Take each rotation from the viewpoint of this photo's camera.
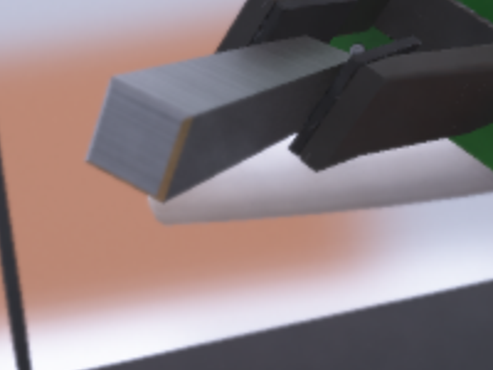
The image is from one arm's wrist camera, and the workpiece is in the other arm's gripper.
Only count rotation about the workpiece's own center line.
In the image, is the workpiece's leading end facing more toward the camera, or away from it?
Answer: toward

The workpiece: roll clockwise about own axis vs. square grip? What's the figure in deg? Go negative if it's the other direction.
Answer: -13

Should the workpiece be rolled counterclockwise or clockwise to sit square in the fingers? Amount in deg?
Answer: 13° clockwise
